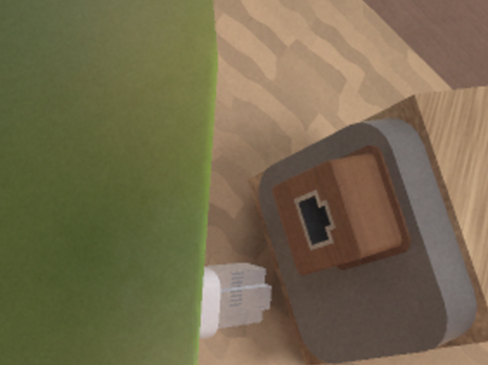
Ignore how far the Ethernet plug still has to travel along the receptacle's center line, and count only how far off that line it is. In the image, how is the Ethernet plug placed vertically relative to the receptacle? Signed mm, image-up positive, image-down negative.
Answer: -12 mm

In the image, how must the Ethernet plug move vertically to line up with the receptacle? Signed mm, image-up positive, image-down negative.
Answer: +12 mm

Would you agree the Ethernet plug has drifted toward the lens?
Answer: Yes

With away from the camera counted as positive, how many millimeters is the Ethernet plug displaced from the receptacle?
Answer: -11 mm

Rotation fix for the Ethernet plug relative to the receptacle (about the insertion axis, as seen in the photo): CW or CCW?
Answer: CCW

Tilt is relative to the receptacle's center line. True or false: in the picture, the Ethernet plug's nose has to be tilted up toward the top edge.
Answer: True

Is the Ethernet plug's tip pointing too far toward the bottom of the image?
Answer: Yes

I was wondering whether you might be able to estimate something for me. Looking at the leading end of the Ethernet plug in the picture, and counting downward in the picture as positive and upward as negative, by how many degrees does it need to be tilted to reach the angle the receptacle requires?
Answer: -8°
